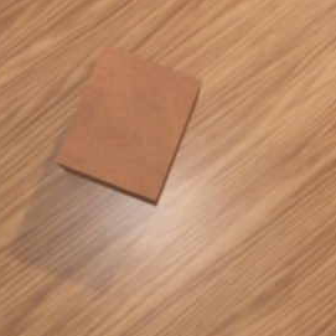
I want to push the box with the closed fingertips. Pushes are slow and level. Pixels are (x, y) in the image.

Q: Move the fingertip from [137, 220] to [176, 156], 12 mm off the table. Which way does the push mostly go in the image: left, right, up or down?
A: up

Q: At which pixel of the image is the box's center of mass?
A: [131, 128]

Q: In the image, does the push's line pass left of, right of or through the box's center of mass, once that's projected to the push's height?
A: Right of it

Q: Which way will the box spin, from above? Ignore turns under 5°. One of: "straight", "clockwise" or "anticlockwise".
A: anticlockwise
